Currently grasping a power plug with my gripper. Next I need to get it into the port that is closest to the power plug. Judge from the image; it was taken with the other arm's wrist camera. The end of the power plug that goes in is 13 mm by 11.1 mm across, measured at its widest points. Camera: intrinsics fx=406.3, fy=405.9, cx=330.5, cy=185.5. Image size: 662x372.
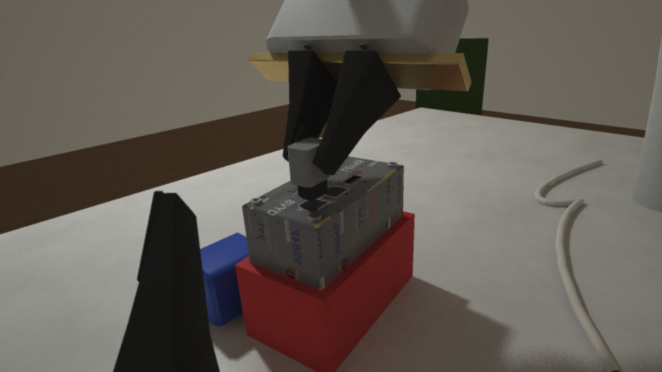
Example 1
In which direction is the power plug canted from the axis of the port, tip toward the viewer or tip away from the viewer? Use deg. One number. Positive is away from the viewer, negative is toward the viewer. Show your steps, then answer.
If it were straight, the power plug would be seen about 66° from end-on
It's seen about 66° from end-on
Its upper end leans 66 - 66 = 0°
Answer: 0

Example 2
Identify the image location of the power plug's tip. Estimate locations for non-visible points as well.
(311, 194)

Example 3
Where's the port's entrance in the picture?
(312, 204)

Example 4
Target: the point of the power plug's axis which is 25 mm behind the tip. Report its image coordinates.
(308, 149)

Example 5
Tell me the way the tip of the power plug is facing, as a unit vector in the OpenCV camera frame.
[0.05, 0.92, 0.39]

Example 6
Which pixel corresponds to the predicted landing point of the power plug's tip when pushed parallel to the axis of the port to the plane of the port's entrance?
(312, 204)
